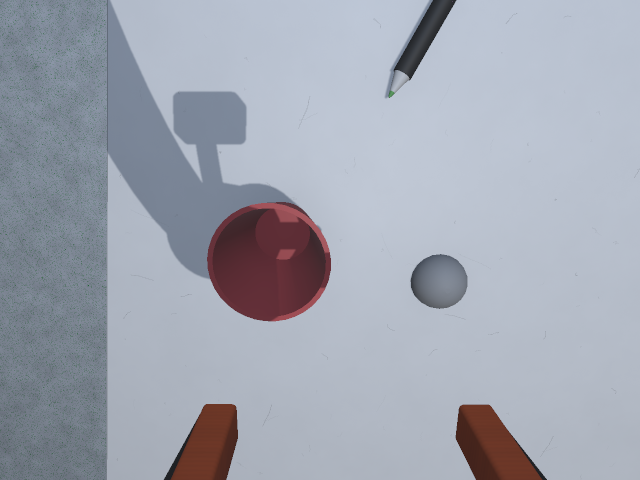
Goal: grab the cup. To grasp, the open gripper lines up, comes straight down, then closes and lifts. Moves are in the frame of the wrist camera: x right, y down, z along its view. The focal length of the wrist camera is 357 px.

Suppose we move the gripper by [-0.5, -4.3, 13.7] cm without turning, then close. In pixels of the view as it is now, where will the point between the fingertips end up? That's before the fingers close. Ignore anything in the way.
[325, 257]

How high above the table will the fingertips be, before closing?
9.2 cm

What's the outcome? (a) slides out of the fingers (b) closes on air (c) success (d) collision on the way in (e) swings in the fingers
c

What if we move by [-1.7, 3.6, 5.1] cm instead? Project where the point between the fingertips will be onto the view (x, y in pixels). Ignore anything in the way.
[299, 443]
